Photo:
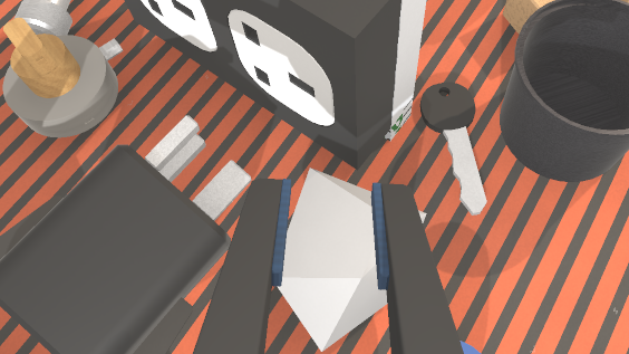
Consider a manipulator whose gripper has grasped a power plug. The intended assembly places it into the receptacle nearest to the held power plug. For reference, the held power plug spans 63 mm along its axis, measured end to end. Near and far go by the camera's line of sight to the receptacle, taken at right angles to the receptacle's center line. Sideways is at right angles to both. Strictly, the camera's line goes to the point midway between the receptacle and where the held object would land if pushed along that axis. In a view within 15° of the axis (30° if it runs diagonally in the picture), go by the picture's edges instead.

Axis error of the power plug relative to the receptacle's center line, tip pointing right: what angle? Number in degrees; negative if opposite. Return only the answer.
1
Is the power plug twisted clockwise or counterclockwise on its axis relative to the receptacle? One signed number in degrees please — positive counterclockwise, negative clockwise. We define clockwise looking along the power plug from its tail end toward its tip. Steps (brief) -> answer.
Across its tip, its midline runs from (192, 126) to (252, 178)
Matched to the receptacle, that would run from (195, 129) to (251, 175)
So it's rolled about 16° clockwise
Answer: -16
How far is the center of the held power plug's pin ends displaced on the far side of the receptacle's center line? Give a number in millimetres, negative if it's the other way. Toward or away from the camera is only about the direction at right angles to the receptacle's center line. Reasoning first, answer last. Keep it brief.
Tip at (222, 152), receptacle at (281, 72)
Gap along the axis ≈ 27.6 mm
Pushed straight in, it lands at (283, 86)
Its miss has a component of 9.0 px away from the camera
Scale that way ≈ 1.17 px/mm
Offset = 9.0 / 1.17 = 7.7 mm
Answer: 7.7
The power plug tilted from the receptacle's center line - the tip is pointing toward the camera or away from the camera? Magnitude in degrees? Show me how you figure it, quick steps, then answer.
If it were straight, the power plug would be seen about 78° from end-on
It's seen about 84° from end-on
Its tail end leans 84 - 78 = 6° away from the camera, so its tip points toward the camera
Answer: toward, 6 degrees
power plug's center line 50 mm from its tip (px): (91, 290)
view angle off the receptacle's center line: 69 degrees
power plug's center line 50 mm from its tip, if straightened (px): (92, 294)
